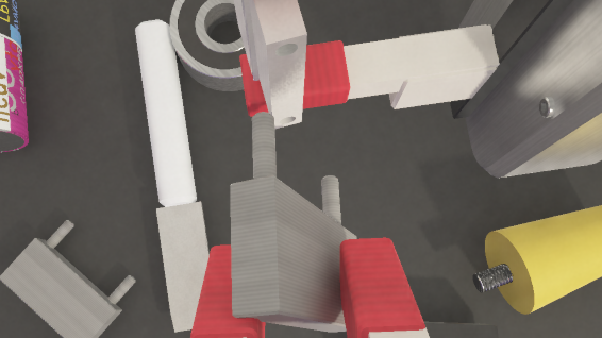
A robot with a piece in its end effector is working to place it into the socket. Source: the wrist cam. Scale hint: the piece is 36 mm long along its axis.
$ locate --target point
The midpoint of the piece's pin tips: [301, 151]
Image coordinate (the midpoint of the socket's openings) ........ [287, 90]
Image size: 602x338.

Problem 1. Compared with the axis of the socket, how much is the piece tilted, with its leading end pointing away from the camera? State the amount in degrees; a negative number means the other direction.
7
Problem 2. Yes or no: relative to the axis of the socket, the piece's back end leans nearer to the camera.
yes
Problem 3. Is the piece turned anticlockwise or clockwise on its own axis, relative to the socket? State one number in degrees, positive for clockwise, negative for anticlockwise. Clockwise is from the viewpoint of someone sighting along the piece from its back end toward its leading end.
-23
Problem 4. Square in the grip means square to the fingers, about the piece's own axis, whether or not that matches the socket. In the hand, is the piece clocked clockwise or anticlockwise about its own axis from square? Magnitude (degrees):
anticlockwise, 23°
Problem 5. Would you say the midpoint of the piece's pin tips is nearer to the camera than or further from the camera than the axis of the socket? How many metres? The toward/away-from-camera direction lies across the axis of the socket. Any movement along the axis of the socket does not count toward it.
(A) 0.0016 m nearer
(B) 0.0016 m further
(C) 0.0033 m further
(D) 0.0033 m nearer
D
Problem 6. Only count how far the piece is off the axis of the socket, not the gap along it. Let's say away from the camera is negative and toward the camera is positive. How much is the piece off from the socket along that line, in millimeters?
+3.3 mm
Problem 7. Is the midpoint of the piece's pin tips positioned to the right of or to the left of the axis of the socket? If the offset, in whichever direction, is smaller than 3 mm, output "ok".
ok
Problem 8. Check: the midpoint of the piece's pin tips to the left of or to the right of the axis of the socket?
left
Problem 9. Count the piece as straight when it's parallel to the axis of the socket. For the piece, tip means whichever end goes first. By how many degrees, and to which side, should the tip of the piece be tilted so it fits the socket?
12° to the left
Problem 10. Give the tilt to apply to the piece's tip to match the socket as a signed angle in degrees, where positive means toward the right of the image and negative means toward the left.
-12°
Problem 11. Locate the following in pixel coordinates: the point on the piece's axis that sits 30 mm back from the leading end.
[308, 295]
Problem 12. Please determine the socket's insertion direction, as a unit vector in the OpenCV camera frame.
[-0.26, -0.96, 0.14]
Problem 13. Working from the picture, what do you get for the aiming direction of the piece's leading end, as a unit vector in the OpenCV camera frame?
[-0.04, -0.97, 0.24]
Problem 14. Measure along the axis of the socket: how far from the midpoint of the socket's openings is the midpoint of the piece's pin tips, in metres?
0.0148 m
